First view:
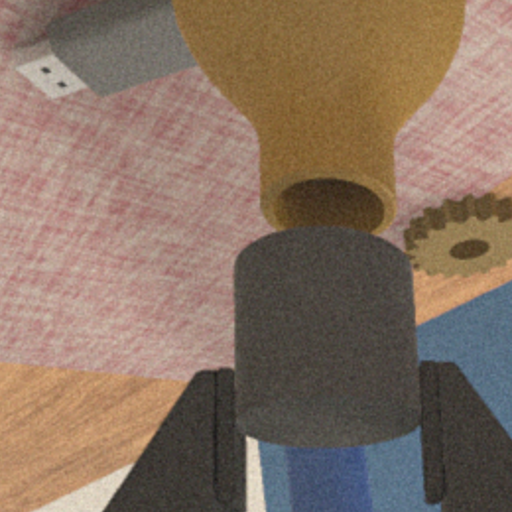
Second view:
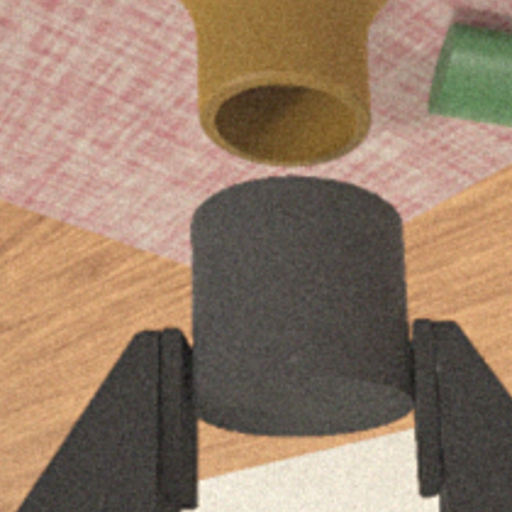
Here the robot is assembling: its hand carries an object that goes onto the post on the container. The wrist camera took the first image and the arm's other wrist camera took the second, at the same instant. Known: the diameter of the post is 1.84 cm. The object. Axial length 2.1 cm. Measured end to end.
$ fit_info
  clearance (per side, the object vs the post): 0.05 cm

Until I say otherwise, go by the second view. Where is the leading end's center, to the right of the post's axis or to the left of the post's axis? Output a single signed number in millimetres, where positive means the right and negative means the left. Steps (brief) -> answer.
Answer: Leading end at (298, 228), post at (286, 125)
Gap along the axis ≈ 10.5 mm
Pushed straight on, it lands at (295, 139)
Its miss has a component of 8.3 px to the right
Scale that way ≈ 9.25 px/mm
Offset = 8.3 / 9.25 = 0.9 mm
Answer: 0.9

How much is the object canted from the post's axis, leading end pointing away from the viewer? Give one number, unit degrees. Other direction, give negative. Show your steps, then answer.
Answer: If it were straight, the object would be seen about 65° from end-on
It's seen about 63° from end-on
Its tail end leans 65 - 63 = 2° toward the viewer, so its leading end points away from the viewer
Answer: 2

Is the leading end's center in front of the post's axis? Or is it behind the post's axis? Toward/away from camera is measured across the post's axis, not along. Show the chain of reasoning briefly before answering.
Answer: The second view: leading end at (298, 228), post at (286, 125)
The first view: leading end at (325, 272), post at (329, 212)
Let g be the gap along the axis, d the offset away from the second view's camera, and s the offset to the right in the second view
s ≈ 0.9 mm
In the second view it looks 10.4 mm out along the axis: 0.86 g + 0.51 d = 10.4
In the first view it looks 7.3 mm out along the axis: 0.84 g - 0.54 d = 7.3
Solving: g = 10.5 mm, d = 2.8 mm
Answer: Behind
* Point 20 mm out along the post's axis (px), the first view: (334, 349)
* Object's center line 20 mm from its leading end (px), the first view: (330, 420)
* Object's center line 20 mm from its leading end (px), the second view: (305, 405)
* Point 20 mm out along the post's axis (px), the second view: (293, 302)
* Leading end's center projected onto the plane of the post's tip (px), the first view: (322, 200)

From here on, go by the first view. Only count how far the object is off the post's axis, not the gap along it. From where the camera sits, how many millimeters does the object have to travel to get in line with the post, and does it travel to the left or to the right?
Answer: 0.9 mm, to the right
